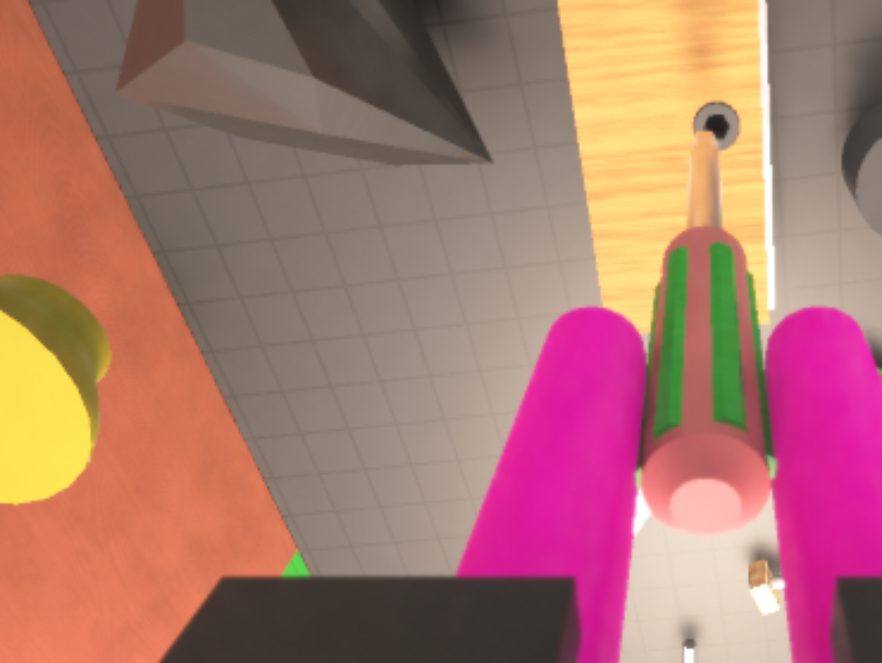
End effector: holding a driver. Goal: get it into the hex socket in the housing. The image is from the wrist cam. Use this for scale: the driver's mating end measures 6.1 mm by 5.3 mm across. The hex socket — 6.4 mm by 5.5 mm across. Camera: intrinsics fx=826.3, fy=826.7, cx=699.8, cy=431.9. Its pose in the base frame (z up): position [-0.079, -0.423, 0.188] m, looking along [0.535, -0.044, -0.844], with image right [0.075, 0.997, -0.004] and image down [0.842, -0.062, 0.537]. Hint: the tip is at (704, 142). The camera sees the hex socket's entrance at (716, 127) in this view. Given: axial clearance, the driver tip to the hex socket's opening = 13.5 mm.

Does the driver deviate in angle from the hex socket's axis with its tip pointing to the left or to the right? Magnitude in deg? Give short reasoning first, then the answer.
Tip at (704, 142)
50 mm back along its center line: (704, 229)
If it were straight, that would be at (704, 216)
The difference has a component of 0.3 px to the right
At about 6.1 px/mm, that's 0.3 / 6.1 = 0.0 mm
Its rear end leans asin(0.0 / 50) = 0° that way
So: 0°
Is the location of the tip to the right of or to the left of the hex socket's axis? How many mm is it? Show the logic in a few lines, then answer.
Tip at (704, 142), hex socket at (716, 127)
Gap along the axis ≈ 13.5 mm
Pushed straight in, it lands at (704, 128)
Its miss has a component of 12.4 px to the left
Scale that way ≈ 4.39 px/mm
Offset = 12.4 / 4.39 = 2.8 mm
So: left, 2.8 mm
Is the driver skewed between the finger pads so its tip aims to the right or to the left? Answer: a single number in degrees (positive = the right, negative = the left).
0
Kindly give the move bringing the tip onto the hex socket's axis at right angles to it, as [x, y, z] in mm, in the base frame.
[0.0, 2.8, 0.0]
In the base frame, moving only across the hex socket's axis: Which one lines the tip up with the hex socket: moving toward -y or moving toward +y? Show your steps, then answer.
Move to the right ≈ 2.8 mm, along [0.08, 1.00, 0.00]
Move toward the bottom of the picture ≈ -0.2 mm, along [1.00, -0.08, 0.00]
y: 2.8 × 1.0 + -0.2 × -0.08 = 2.8 mm
So: +y
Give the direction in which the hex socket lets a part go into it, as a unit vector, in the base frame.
[0.00, 0.00, -1.00]
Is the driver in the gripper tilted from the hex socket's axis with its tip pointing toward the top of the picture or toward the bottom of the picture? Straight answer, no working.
up
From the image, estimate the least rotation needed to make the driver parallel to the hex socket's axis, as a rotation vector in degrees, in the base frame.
[0, -2, 0]
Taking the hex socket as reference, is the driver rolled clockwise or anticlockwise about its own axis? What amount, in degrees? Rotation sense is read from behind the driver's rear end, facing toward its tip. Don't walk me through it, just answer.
clockwise, 4°
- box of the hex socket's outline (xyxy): [703, 114, 729, 140]
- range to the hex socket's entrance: 20.1 cm
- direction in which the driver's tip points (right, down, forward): [0.00, -0.57, 0.82]
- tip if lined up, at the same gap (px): (717, 141)
